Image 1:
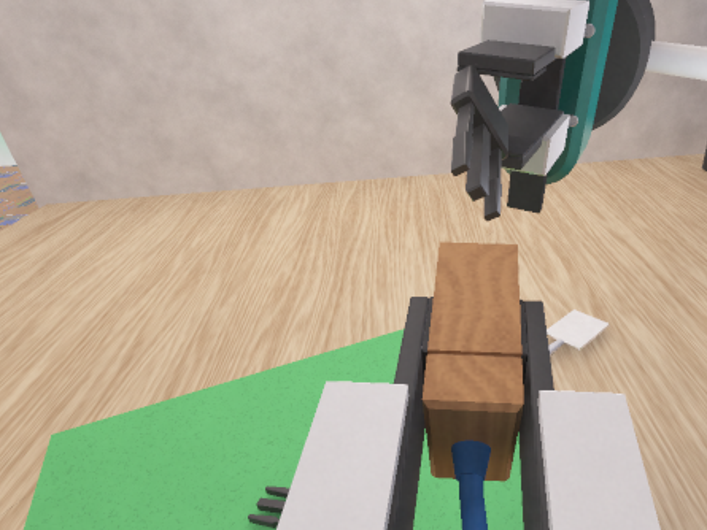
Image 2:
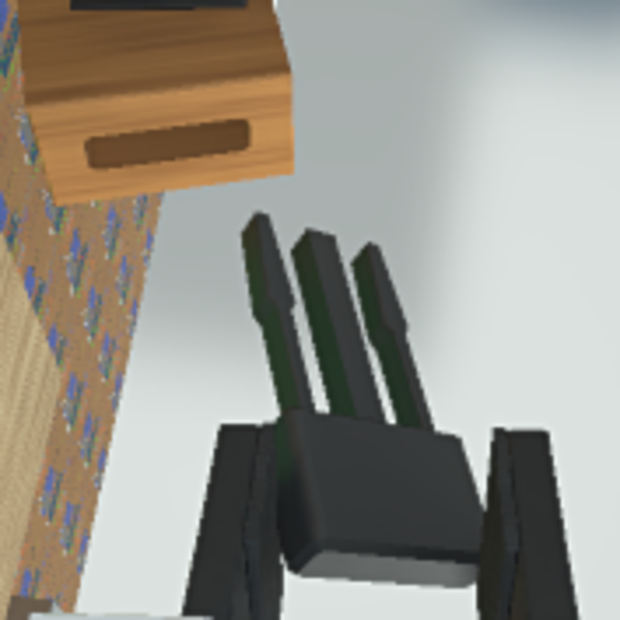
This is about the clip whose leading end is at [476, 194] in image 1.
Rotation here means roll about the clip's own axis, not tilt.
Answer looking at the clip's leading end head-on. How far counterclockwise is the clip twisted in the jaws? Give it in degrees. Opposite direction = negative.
33
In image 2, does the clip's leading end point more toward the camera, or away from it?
Away
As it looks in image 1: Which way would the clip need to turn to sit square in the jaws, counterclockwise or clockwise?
Clockwise
